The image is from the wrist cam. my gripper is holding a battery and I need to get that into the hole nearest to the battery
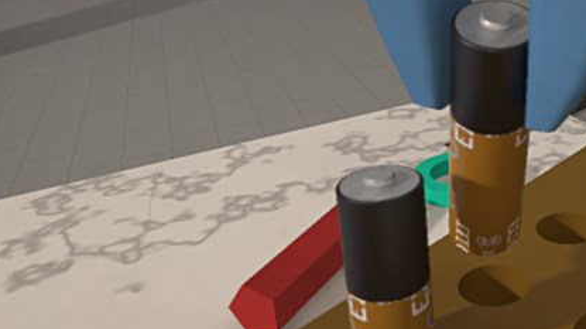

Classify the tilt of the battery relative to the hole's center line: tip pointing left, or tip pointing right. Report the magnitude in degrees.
Left, 4°

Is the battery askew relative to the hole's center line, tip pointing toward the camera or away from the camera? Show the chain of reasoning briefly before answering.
If it were straight, the battery would be seen about 61° from end-on
It's seen about 39° from end-on
Its tail end leans 61 - 39 = 22° toward the camera, so its tip points away from the camera
Answer: Away

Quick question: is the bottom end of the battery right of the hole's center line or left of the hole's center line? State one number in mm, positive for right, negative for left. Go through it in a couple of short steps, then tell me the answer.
Tip at [484, 227], hole at [494, 284]
Gap along the axis ≈ 13.2 mm
Pushed straight in, it lands at [487, 285]
Its miss has a component of 7.0 px left
Scale that way ≈ 4.87 px/mm
Offset = 7.0 / 4.87 = 1.4 mm
Answer: -1.4
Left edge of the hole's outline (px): [457, 286]
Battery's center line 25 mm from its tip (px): [489, 137]
